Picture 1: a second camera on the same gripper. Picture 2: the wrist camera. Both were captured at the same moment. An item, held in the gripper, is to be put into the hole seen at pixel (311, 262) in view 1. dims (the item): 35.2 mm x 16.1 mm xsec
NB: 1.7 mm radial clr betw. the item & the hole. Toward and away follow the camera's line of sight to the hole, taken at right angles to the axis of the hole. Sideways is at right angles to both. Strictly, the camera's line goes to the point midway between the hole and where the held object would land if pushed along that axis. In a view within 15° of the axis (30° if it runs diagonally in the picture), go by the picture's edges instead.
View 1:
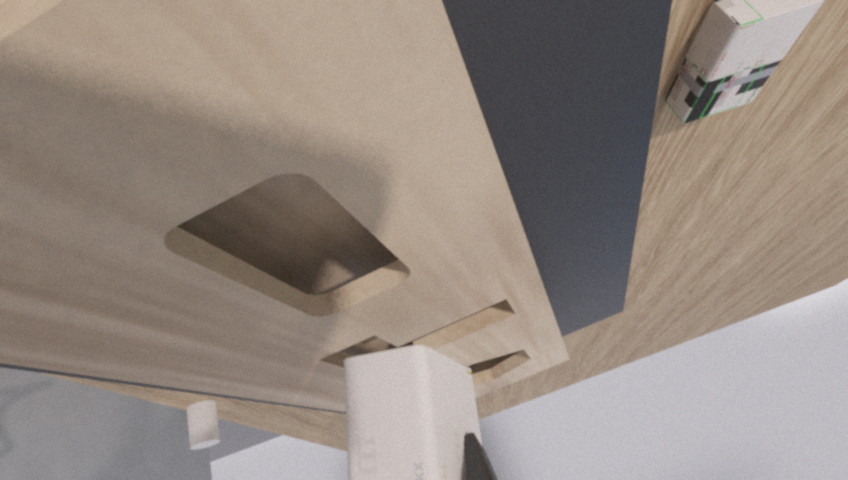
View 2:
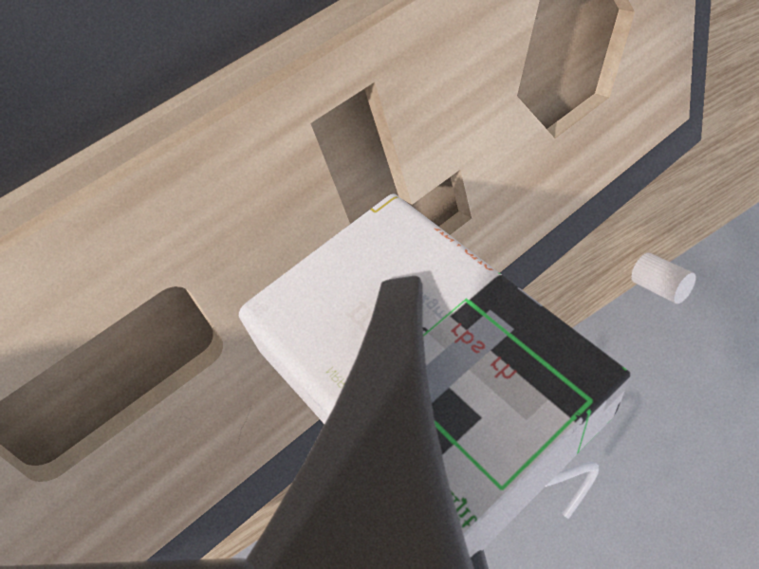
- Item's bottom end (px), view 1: (414, 364)
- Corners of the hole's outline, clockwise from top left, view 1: (147, 241), (296, 163), (416, 275), (320, 320)
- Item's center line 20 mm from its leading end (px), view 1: (425, 469)
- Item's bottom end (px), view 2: (328, 273)
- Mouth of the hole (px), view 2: (110, 384)
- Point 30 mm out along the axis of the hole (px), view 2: (179, 500)
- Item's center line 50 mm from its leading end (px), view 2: (544, 472)
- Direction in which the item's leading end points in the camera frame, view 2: [-0.65, -0.57, 0.51]
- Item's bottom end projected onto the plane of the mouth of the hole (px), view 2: (303, 254)
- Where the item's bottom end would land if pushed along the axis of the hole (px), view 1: (402, 327)

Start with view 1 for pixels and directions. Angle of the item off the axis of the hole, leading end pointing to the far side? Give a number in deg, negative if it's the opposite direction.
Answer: -5.1

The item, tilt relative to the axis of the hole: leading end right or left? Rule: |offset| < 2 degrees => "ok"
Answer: Right

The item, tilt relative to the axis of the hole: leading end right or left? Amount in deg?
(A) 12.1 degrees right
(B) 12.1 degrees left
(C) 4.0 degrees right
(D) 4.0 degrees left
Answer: A

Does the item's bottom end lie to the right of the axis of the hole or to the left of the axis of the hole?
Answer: Right

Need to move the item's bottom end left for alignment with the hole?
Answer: Yes

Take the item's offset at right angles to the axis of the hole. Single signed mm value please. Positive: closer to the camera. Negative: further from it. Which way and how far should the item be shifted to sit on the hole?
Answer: 38.7

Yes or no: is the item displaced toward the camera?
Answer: No

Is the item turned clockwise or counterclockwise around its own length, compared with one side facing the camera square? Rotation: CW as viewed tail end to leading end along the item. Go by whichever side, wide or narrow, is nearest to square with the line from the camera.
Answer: Counterclockwise

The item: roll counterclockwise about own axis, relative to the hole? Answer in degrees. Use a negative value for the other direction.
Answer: 1.2
